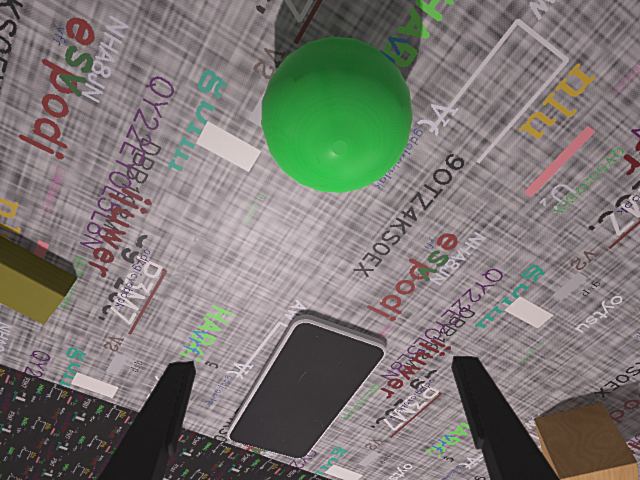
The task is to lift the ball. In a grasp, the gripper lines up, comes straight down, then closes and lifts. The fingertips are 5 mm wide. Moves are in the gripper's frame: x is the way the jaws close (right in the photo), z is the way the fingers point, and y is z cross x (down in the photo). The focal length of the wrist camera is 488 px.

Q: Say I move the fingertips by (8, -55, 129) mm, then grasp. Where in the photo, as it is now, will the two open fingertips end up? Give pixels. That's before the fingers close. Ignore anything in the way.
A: (253, 50) and (416, 47)

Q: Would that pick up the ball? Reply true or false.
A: false

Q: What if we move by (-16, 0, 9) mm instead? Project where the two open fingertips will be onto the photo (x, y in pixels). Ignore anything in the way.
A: (145, 343) and (388, 338)

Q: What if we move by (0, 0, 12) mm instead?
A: (203, 335) and (442, 331)

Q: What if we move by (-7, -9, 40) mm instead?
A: (193, 254) and (405, 250)

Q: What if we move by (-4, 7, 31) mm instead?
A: (206, 309) and (416, 305)
